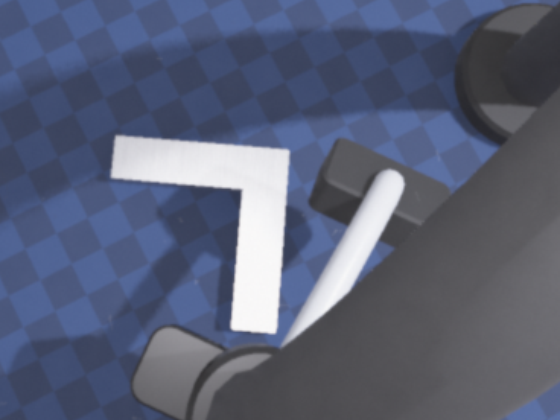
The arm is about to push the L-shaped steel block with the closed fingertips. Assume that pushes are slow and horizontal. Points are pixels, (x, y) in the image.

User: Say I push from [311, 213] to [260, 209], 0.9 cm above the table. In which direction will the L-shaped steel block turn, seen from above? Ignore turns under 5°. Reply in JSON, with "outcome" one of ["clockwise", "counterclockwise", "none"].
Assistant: {"outcome": "none"}
